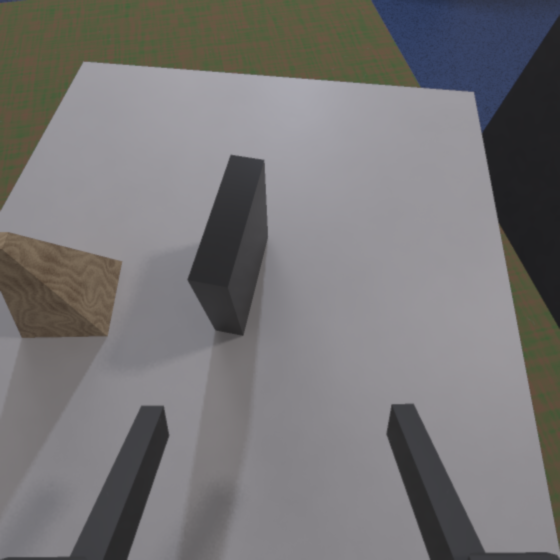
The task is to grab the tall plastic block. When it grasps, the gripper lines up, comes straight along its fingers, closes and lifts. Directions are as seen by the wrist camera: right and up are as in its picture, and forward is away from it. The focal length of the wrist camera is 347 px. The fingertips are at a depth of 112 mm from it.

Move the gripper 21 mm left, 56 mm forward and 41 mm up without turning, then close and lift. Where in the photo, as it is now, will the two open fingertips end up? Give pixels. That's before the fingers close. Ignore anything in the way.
(161, 286) and (308, 285)

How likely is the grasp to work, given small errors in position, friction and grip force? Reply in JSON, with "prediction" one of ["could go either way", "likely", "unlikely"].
{"prediction": "likely"}

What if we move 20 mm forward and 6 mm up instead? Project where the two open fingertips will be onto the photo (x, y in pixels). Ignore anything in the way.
(184, 381) and (371, 379)

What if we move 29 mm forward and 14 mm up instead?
(190, 355) and (365, 354)

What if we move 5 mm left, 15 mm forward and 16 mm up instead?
(166, 358) and (360, 356)

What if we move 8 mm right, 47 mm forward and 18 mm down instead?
(218, 415) and (373, 414)

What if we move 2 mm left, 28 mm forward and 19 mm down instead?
(185, 438) and (361, 437)

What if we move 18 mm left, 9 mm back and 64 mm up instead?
(96, 215) and (335, 214)
